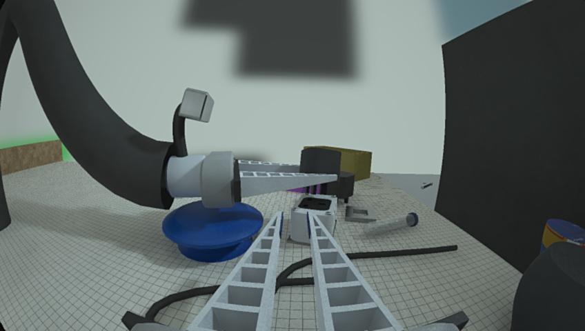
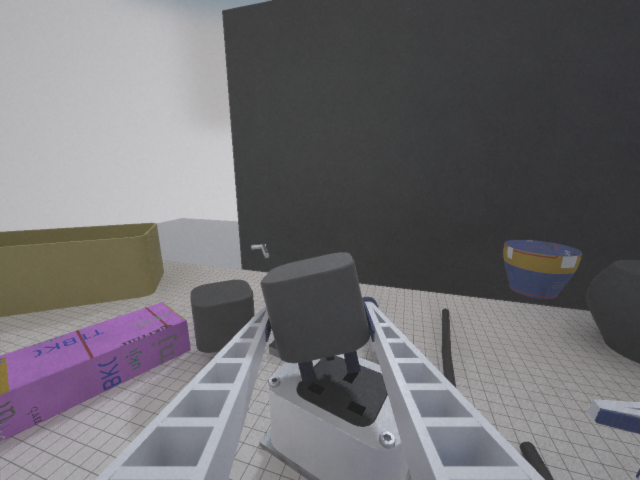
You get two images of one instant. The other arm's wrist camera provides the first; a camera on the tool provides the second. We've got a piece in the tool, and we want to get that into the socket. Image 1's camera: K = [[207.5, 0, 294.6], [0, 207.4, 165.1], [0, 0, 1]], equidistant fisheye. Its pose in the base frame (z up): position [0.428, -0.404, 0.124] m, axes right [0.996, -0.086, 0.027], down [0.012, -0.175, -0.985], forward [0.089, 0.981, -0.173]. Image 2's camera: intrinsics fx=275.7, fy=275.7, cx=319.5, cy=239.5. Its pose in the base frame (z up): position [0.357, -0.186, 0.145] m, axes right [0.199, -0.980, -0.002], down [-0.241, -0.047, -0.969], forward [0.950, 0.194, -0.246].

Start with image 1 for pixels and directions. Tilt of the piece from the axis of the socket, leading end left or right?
Left
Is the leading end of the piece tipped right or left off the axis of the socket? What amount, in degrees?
2° left
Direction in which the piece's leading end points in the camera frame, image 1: [-0.10, 0.99, -0.08]
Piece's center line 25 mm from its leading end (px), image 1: [319, 173]
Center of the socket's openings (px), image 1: [315, 203]
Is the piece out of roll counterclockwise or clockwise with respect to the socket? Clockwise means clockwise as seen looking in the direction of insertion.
Counterclockwise
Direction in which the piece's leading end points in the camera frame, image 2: [0.22, 0.97, 0.10]
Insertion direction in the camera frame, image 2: [0.00, 0.97, 0.25]
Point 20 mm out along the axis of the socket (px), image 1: [316, 187]
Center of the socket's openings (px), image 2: [344, 385]
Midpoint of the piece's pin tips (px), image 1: [317, 194]
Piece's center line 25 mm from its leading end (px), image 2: [320, 318]
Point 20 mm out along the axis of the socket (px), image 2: [345, 351]
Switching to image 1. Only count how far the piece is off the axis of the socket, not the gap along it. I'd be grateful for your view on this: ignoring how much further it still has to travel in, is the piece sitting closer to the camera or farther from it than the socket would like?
farther
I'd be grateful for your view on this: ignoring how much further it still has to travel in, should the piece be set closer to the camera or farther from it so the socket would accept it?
closer
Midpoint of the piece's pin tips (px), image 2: [331, 364]
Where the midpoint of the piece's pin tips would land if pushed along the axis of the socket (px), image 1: [316, 201]
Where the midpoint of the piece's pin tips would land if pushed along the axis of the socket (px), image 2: [331, 379]
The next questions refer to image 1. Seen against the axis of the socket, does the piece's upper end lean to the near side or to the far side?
Far side
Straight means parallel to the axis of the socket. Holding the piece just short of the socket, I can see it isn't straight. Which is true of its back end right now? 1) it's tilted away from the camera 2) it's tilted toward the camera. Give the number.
1
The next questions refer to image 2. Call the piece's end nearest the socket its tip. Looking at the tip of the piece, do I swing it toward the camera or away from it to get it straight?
Away
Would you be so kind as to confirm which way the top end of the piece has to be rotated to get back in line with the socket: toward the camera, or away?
Toward
